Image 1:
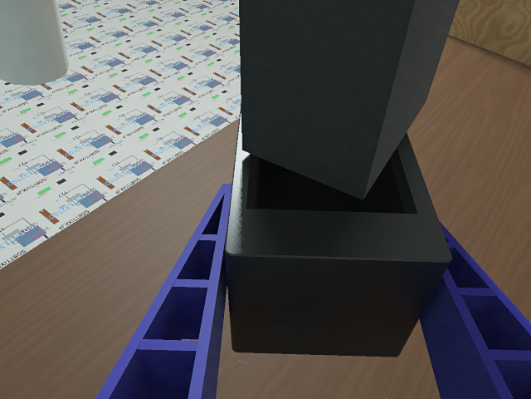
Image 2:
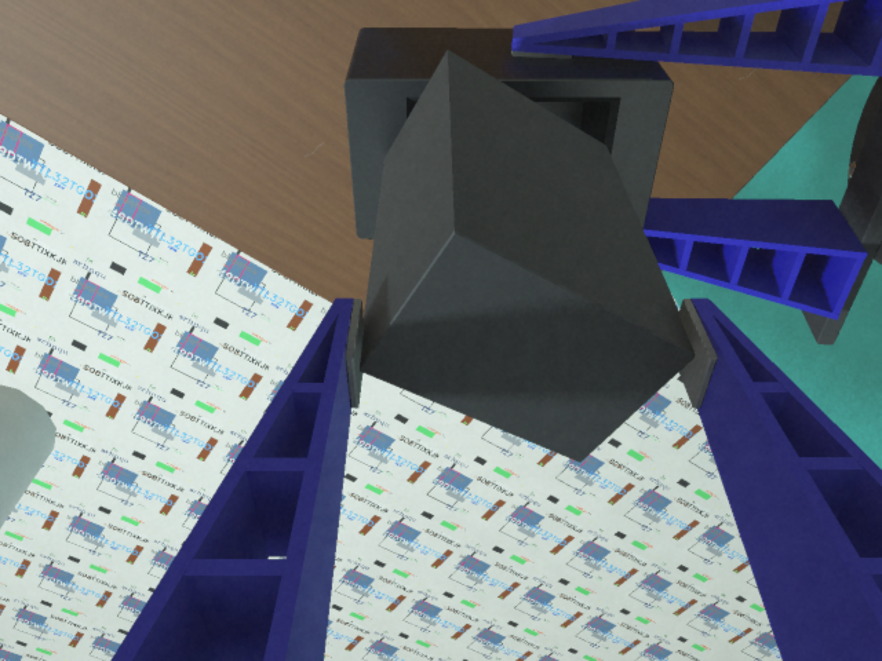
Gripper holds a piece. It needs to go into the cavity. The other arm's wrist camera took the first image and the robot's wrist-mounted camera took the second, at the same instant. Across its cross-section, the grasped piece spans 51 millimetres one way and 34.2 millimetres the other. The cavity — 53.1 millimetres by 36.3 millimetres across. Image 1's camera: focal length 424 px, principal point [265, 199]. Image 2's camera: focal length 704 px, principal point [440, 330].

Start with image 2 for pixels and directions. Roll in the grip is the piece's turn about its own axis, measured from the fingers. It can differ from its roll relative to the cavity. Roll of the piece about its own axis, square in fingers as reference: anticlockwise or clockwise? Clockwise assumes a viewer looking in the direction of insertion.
Clockwise
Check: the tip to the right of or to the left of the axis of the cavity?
Left
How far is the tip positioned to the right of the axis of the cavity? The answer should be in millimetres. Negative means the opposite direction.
-3
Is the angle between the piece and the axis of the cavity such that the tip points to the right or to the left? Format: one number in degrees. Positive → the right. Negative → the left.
0.0
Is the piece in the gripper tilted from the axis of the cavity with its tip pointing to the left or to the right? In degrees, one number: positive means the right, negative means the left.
0.0
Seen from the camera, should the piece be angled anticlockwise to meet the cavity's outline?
Yes
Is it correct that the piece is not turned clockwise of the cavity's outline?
No
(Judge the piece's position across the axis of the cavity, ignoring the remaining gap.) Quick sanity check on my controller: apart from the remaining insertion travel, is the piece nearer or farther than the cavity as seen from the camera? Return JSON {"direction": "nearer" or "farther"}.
{"direction": "nearer"}
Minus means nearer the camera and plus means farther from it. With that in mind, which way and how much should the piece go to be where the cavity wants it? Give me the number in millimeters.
+6 mm
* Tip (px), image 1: [341, 124]
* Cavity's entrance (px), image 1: [322, 137]
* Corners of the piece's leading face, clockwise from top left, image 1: [242, 151], [325, 71], [425, 102], [362, 200]
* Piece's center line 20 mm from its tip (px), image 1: [352, 59]
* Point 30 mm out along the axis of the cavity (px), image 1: [338, 33]
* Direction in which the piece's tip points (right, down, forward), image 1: [-0.02, 0.71, 0.71]
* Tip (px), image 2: [494, 151]
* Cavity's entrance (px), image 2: [508, 166]
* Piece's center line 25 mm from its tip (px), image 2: [501, 194]
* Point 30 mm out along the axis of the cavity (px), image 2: [518, 220]
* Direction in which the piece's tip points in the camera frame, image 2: [-0.01, -0.63, 0.78]
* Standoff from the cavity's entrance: 2 mm
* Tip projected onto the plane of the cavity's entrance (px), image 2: [494, 149]
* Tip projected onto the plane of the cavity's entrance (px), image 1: [340, 129]
